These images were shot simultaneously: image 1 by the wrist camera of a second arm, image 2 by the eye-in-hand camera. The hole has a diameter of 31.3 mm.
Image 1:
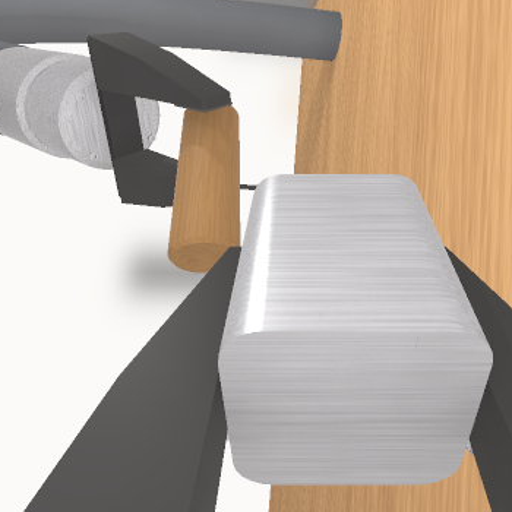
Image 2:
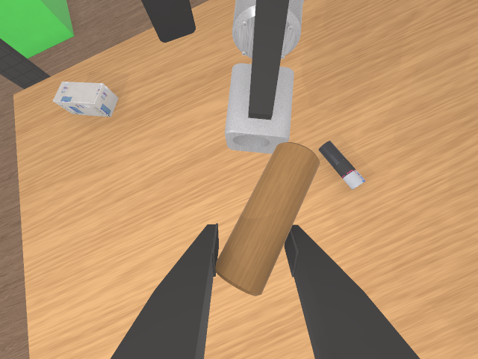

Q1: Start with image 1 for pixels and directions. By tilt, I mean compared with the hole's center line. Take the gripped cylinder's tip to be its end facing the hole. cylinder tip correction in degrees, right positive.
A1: -10.5
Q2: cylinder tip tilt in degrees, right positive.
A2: 10.5
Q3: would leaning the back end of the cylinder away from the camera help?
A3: yes
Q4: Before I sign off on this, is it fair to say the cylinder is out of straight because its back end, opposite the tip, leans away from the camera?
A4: No
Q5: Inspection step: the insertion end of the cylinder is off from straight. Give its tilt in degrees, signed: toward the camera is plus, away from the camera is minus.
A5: -20.6°
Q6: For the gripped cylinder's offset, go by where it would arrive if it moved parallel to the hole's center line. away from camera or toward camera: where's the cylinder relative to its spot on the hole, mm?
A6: away from camera, 36 mm
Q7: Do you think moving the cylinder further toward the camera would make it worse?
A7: No
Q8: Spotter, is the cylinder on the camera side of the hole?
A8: No
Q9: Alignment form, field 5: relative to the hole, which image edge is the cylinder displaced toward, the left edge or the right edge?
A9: Left edge
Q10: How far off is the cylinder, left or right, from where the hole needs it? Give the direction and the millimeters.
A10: 37 mm left
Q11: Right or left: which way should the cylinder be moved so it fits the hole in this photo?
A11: right
